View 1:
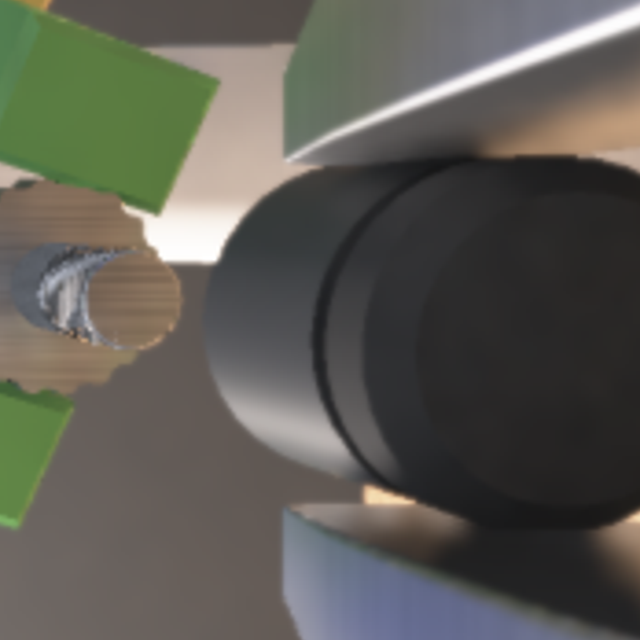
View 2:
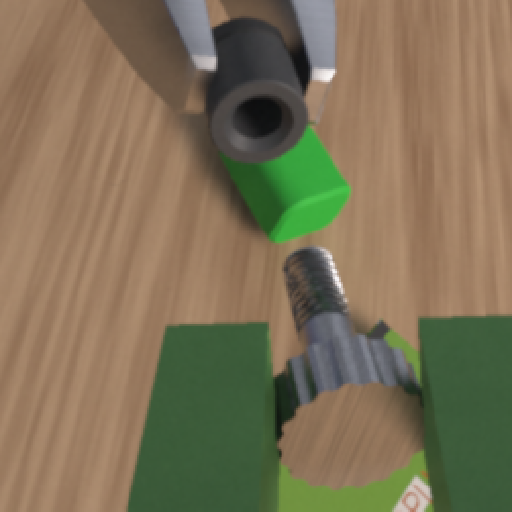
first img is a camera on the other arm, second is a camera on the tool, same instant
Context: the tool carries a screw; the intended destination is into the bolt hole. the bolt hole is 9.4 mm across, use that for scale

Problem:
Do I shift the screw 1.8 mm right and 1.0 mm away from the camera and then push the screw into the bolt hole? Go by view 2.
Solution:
Not yet. That move goes the wrong way. Move the screw 1.8 mm left and 1.0 mm away from the camera. Then slide it straight in.
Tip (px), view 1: [132, 300]
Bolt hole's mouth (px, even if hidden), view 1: [356, 316]
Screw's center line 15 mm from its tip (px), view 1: [77, 290]
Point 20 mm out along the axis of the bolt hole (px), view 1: [233, 298]
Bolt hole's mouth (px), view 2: [259, 123]
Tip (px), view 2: [308, 265]
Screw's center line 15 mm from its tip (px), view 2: [330, 347]
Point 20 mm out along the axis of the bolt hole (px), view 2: [278, 198]
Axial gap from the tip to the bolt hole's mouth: 36.5 mm
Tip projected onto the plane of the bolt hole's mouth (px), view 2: [267, 116]
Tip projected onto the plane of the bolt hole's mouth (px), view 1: [326, 336]
